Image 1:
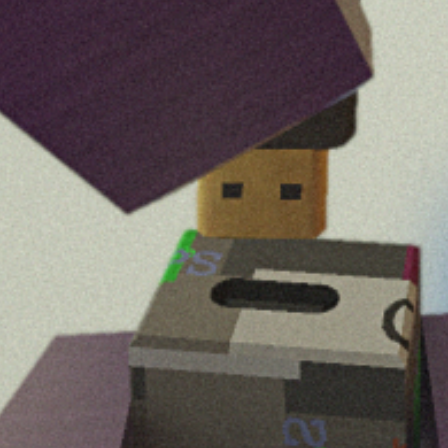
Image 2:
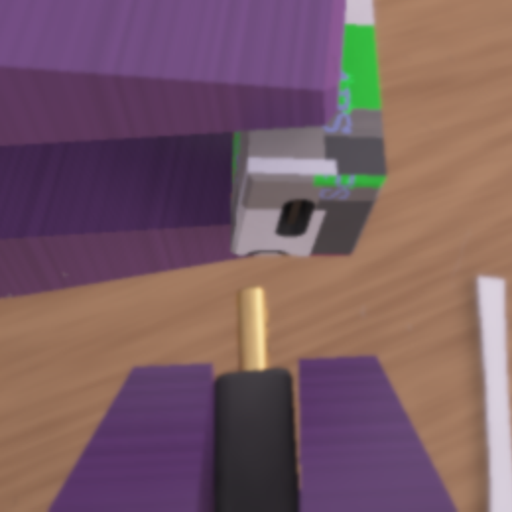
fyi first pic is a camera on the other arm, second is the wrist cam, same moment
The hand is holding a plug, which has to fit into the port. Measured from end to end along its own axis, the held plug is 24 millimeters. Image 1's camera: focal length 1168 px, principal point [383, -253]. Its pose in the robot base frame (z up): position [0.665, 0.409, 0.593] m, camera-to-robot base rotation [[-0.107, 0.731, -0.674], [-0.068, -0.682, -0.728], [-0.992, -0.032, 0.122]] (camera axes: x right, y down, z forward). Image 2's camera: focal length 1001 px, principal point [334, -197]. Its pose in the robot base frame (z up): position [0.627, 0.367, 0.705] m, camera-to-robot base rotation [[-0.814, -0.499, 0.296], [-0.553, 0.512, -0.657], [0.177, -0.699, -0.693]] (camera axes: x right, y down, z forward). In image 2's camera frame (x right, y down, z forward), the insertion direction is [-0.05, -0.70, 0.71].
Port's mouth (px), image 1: [274, 295]
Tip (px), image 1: [261, 230]
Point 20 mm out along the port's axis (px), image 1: [270, 20]
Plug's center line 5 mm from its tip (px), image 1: [263, 156]
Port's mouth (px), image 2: [294, 218]
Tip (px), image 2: [251, 300]
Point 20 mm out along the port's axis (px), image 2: [299, 459]
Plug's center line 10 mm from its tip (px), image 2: [256, 426]
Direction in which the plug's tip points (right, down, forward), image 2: [-0.09, -0.73, 0.68]
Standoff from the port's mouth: 8 mm
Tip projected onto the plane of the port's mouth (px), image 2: [252, 218]
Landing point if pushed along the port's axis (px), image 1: [263, 335]
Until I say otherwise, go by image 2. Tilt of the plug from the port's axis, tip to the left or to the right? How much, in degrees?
3° left
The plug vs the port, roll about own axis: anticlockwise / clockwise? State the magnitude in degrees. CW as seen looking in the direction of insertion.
8° anticlockwise
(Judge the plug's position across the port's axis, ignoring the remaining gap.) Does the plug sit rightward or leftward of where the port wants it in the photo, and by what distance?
Leftward, 4 mm
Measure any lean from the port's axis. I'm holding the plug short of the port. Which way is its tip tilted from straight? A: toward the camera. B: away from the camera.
A
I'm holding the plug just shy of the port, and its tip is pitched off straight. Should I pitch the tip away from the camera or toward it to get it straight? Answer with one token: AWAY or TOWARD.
AWAY
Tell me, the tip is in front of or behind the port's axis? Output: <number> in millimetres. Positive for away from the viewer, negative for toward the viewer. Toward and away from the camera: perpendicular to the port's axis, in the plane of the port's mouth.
0
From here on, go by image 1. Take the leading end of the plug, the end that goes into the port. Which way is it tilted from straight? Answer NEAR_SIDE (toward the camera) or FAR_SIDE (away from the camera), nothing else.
NEAR_SIDE
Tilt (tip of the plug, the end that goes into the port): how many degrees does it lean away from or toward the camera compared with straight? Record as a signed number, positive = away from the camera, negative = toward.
-3°
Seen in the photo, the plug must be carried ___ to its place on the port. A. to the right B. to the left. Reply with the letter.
A
